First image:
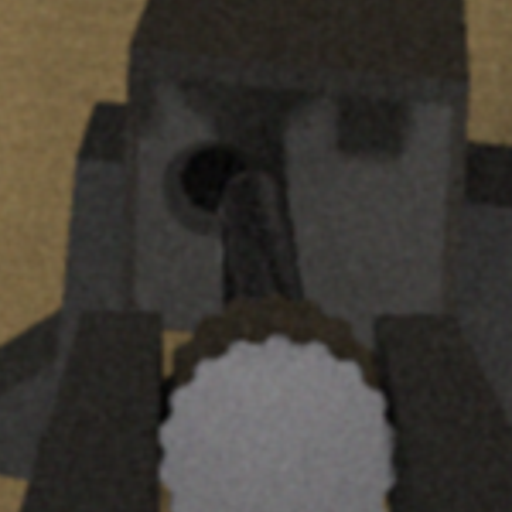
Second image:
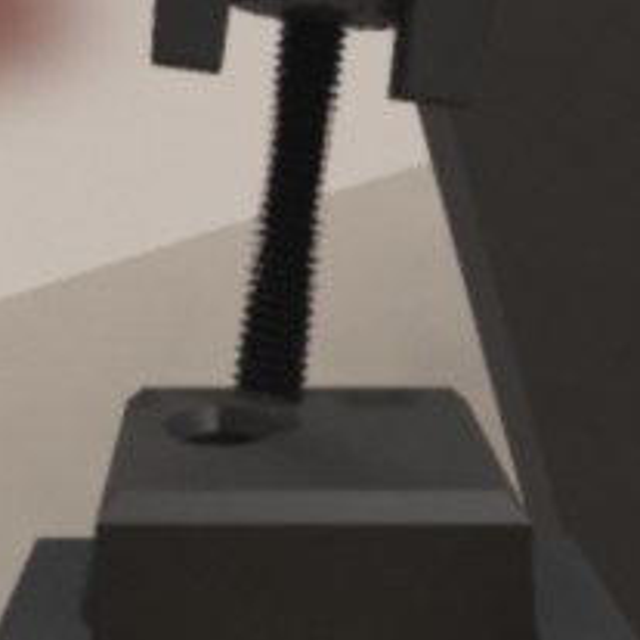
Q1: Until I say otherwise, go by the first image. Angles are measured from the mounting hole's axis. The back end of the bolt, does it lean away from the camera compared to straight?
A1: No

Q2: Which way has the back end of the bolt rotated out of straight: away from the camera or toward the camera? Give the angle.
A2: Toward the camera, 9.6°

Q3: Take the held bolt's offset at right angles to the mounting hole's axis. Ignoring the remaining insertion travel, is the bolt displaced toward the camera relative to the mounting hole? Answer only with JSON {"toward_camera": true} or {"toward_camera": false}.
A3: {"toward_camera": true}

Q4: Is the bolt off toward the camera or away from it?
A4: toward

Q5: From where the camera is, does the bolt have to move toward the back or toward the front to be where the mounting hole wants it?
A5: back

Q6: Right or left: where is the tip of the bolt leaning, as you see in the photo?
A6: left

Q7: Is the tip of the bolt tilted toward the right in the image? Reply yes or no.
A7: no

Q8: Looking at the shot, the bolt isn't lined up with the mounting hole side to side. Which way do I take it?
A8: Left
